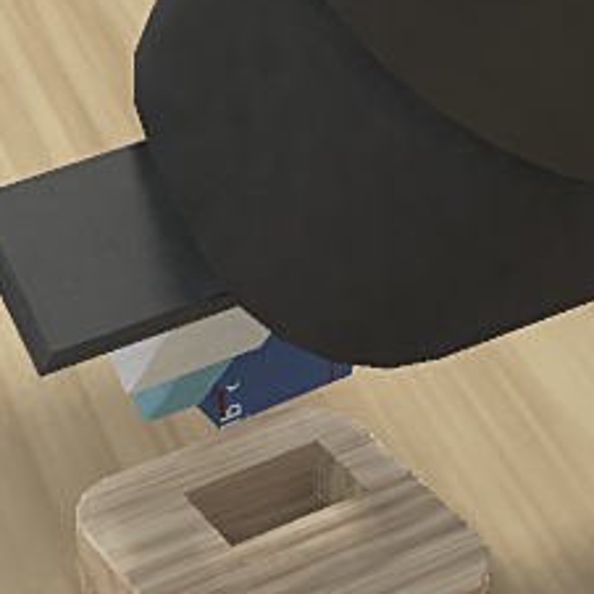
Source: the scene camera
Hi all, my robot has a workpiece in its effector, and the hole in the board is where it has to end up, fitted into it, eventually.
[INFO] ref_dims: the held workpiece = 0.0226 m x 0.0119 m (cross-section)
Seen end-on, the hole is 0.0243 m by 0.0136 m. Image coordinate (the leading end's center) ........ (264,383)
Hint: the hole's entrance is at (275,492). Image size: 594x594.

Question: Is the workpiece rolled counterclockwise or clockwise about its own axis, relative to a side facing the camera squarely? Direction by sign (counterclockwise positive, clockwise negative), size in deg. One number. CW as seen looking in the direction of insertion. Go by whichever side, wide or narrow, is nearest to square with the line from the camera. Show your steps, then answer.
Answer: Across its leading end, its midline runs from (201,409) to (326,357)
Square to the camera, that would run from (190,385) to (339,381)
So it's rolled about 32° counterclockwise
Answer: 32
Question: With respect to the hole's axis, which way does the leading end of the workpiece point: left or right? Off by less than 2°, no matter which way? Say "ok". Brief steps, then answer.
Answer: Leading end at (264,383)
10 mm back along its center line: (263,328)
If it were straight, that would be at (267,328)
The difference has a component of 3.7 px left
At about 7.05 px/mm, that's 3.7 / 7.05 = 0.5 mm
Its back end leans asin(0.5 / 10) = 3° that way, so its leading end points right
Answer: Right
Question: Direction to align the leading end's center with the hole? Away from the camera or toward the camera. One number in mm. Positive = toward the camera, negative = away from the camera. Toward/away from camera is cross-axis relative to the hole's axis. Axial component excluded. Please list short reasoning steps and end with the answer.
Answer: Leading end at (264,383), hole at (275,492)
Gap along the axis ≈ 17.5 mm
Pushed straight in, it lands at (259,472)
Its miss has a component of 18.6 px away from the camera
Scale that way ≈ 4.34 px/mm
Offset = 18.6 / 4.34 = 4.3 mm
Answer: 4.3
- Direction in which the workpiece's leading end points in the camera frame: [0.12, 0.72, 0.68]
